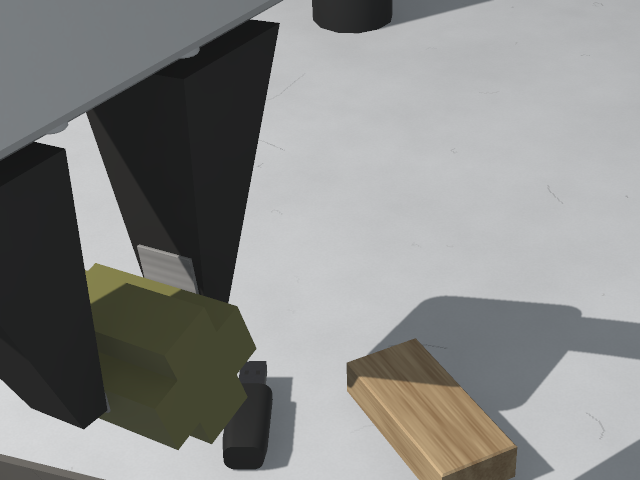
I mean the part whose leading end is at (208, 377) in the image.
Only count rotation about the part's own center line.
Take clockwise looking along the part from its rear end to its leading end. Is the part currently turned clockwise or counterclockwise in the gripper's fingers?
clockwise
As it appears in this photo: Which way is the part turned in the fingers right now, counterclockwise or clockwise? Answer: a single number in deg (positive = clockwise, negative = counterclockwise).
-15
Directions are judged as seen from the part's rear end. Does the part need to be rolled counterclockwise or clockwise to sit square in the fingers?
counterclockwise
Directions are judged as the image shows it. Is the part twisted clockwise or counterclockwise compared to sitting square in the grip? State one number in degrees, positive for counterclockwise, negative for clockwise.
15
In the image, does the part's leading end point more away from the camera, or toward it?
toward
